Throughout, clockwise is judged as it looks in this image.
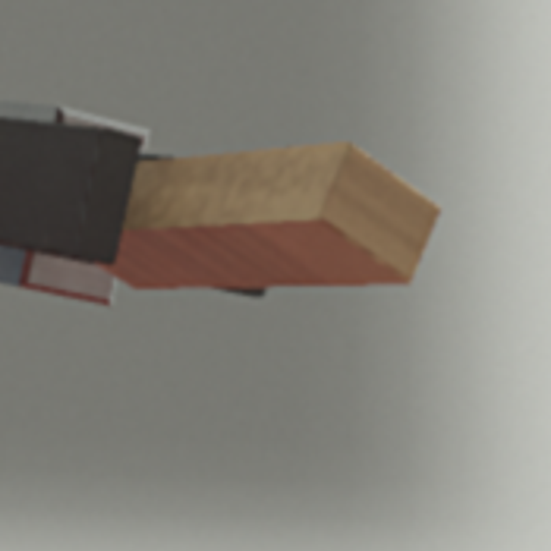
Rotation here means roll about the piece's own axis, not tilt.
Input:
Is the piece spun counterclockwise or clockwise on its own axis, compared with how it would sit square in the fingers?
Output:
Clockwise

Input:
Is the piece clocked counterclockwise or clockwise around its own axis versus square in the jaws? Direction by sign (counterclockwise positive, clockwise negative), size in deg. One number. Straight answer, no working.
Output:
-18
